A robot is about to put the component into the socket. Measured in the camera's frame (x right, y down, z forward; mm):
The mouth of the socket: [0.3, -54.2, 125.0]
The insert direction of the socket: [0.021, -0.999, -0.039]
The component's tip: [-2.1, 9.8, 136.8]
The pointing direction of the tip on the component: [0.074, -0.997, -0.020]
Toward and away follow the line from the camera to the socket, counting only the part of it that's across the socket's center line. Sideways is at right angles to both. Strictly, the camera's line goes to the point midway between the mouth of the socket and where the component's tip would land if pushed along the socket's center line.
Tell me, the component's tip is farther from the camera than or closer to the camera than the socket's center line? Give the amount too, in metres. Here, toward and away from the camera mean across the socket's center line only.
Farther, 0.0093 m
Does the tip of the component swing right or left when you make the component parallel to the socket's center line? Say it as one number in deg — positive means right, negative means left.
-3
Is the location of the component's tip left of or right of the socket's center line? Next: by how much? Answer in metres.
Left, 0.0009 m
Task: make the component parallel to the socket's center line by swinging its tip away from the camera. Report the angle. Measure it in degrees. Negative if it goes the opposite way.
-1
